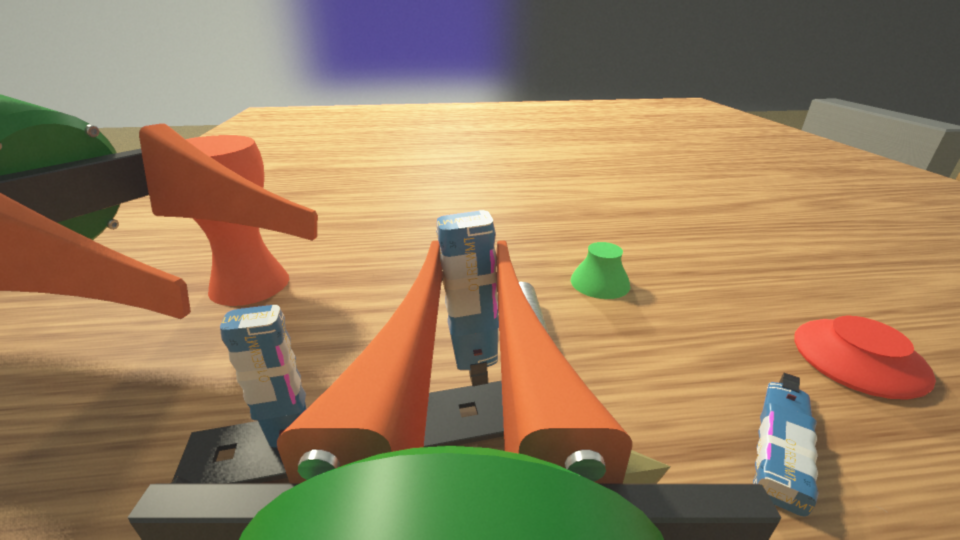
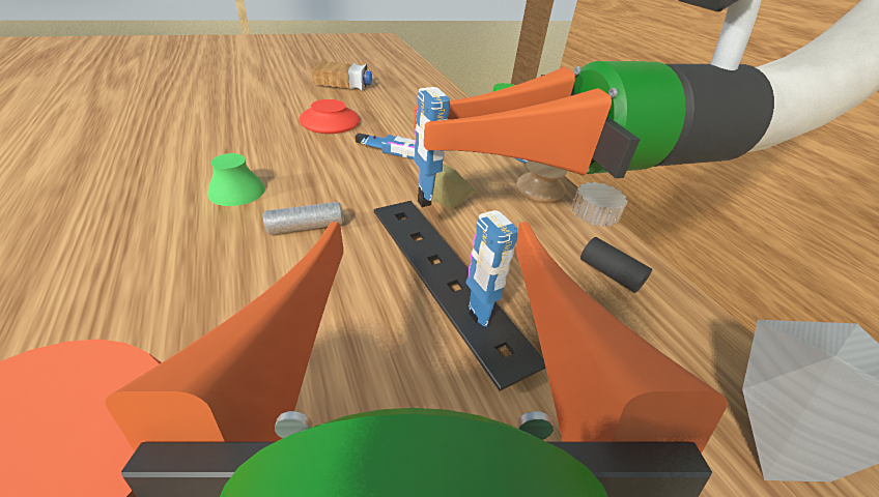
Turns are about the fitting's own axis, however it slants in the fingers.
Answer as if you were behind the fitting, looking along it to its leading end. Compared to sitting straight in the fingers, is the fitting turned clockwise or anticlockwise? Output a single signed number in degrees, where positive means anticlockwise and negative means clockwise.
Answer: 11.3
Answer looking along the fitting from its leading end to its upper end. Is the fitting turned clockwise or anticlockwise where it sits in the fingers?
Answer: Clockwise
